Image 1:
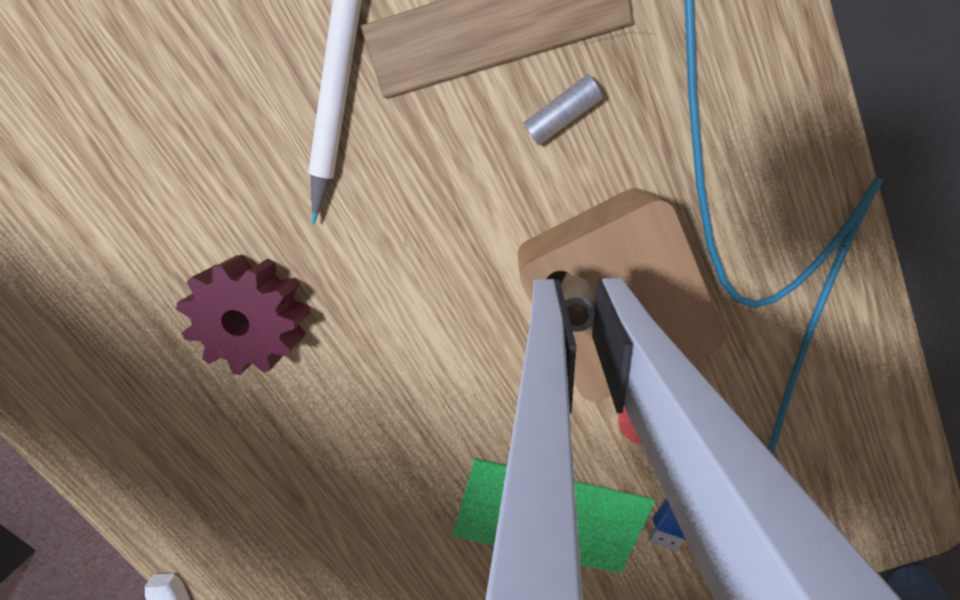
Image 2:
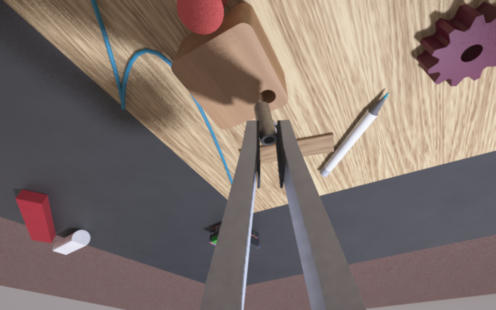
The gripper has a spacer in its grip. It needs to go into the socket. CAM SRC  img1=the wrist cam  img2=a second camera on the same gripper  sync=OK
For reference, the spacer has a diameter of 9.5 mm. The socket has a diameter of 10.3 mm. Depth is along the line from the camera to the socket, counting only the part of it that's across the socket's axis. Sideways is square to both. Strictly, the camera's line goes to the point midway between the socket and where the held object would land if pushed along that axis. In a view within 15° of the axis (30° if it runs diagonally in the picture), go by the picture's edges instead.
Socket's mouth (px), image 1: (559, 285)
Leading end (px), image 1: (576, 292)
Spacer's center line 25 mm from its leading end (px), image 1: (576, 314)
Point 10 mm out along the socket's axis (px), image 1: (563, 295)
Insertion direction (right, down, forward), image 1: [0.04, -0.35, 0.94]
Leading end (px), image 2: (261, 107)
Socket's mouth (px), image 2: (267, 96)
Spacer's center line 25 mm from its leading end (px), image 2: (268, 139)
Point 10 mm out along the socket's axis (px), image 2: (268, 106)
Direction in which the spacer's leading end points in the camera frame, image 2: [-0.13, -0.80, 0.58]
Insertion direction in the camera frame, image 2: [0.01, -0.75, 0.67]
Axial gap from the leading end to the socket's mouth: 9.6 mm
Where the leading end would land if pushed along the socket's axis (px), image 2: (261, 98)
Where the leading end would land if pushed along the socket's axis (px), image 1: (572, 282)
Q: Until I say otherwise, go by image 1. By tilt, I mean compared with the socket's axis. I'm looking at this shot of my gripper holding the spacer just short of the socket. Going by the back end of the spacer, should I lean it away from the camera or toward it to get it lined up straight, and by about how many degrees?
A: Away from the camera, 8.9°
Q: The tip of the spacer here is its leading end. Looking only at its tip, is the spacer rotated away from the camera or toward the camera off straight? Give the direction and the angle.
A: Away from the camera, 8.9°
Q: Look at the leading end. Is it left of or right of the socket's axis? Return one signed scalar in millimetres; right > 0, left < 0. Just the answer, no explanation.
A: 4.1
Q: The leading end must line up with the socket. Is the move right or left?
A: Left
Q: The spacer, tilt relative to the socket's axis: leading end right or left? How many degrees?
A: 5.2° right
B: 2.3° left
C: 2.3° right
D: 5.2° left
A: A
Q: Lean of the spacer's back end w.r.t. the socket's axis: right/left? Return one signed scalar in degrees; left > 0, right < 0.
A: 5.2
